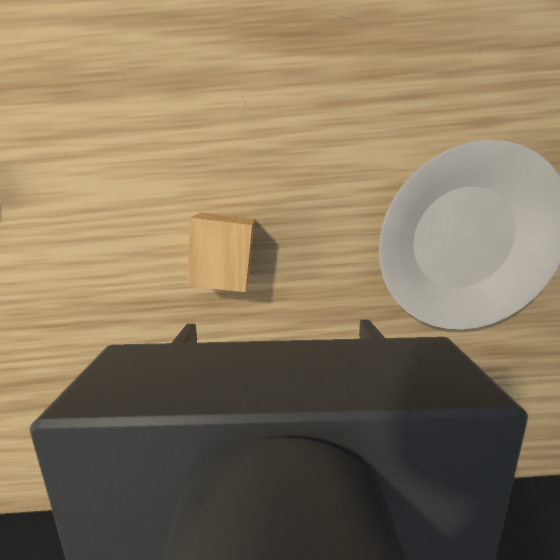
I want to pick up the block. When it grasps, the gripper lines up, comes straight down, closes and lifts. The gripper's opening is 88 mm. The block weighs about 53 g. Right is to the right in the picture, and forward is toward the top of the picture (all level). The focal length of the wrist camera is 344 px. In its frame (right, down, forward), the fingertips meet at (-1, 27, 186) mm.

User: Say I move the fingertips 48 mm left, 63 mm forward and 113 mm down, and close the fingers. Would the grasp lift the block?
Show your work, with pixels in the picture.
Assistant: Open fingertips: (160, 197) and (271, 195)
Their height above the table: 9 mm
Way in: clear.
Between the pads: nothing. They close 7 mm to the side of it.
Answer: No.

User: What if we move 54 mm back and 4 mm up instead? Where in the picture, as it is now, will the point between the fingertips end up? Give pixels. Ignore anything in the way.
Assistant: (278, 417)

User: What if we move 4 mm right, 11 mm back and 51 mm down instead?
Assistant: (283, 312)

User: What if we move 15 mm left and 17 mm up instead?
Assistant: (249, 345)

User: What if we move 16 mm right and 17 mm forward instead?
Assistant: (308, 300)

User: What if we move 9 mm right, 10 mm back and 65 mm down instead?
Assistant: (289, 304)

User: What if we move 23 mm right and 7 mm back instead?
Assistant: (319, 342)

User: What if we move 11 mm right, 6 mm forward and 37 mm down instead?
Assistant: (294, 297)

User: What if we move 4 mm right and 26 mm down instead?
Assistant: (284, 311)
